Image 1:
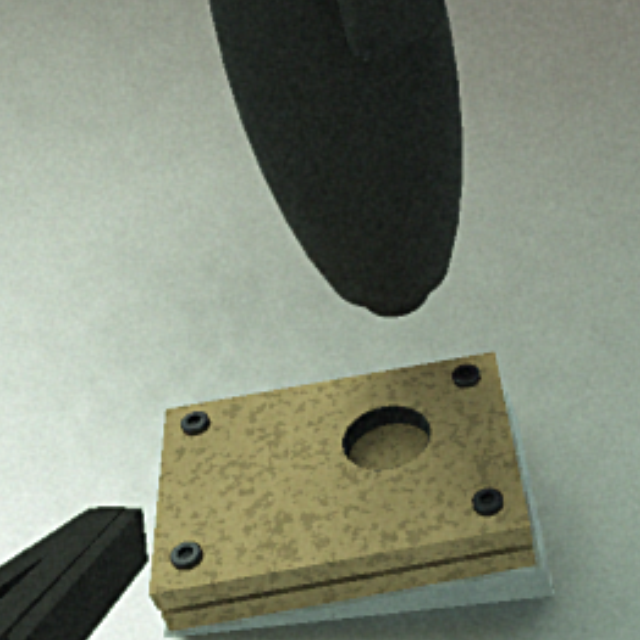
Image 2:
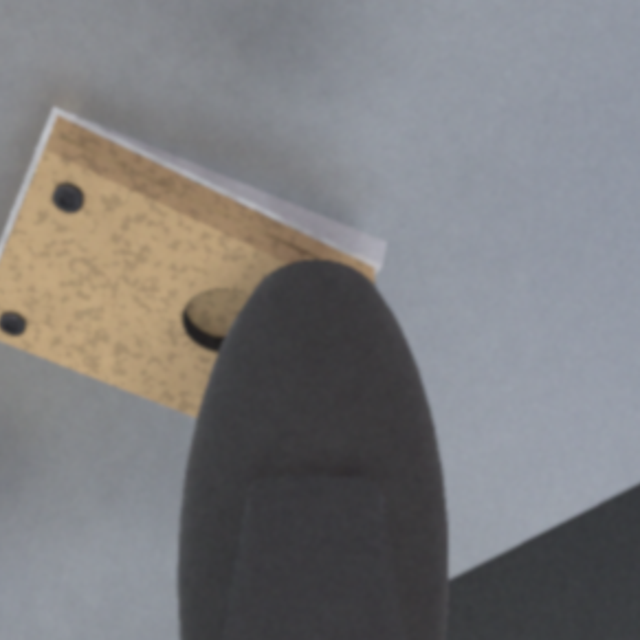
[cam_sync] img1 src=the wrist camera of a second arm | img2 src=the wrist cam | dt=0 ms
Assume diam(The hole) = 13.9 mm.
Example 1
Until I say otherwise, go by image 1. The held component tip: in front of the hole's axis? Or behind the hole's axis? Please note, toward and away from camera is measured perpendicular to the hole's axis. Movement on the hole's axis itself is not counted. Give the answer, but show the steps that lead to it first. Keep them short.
Image 1: tip at (396, 296), hole at (386, 437)
Image 2: tip at (315, 289), hole at (224, 322)
Let g be the gap along the axis, d the offset away from image 1's camera, and s the offset to the right in image 1
s ≈ 7.1 mm
In image 1 it looks 22.1 mm out along the axis: 0.71 g + 0.7 d - 0.02 s = 22.1
In image 2 it looks -6.2 mm out along the axis: 0.66 g - 0.72 d + 0.22 s = -6.2
Solving: g = 10.9 mm, d = 20.7 mm
=> Behind

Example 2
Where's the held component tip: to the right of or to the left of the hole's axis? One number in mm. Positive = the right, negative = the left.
+7.1

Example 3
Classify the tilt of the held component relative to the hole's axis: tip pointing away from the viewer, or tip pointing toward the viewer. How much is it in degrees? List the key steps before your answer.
Tip at (396, 296)
30 mm back along its center line: (359, 137)
If it were straight, that would be at (359, 137)
The difference has a component of 0.0 px away from the viewer
At about 3.6 px/mm, that's 0.0 / 3.6 = 0.0 mm
Its back end leans asin(0.0 / 30) = 0° that way
=> 0 deg

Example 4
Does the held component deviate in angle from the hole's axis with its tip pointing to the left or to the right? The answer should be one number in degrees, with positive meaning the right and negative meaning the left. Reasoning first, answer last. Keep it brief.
Tip at (396, 296)
30 mm back along its center line: (359, 137)
If it were straight, that would be at (359, 137)
The difference has a component of 0.0 px to the left
At about 6.87 px/mm, that's 0.0 / 6.87 = 0.0 mm
Its back end leans asin(0.0 / 30) = 0° that way
=> 0
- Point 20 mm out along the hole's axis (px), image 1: (361, 343)
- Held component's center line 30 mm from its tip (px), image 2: (313, 442)
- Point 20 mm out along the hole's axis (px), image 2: (215, 409)
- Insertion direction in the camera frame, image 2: [0.05, -0.77, 0.63]
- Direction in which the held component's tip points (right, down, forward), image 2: [0.05, -0.77, 0.63]
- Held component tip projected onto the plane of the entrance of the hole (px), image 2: (316, 243)
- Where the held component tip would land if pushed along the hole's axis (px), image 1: (407, 345)
